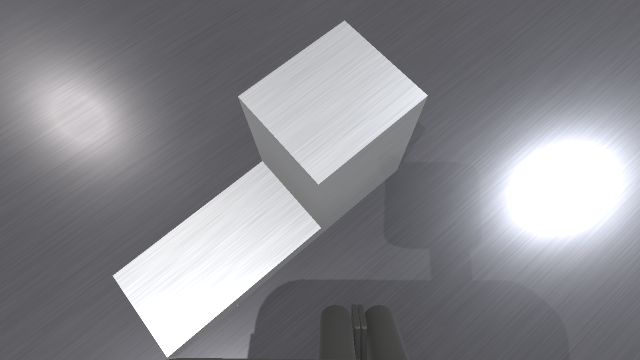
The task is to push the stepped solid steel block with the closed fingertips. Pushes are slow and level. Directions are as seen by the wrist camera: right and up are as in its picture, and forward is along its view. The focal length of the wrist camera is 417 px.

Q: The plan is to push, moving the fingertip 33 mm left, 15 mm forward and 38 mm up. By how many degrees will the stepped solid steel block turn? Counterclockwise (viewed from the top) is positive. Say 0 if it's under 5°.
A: -30

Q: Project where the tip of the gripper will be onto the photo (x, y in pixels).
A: (267, 217)

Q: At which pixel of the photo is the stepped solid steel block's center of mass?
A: (306, 165)

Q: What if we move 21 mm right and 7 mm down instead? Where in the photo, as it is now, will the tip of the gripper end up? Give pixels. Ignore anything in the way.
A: (417, 348)
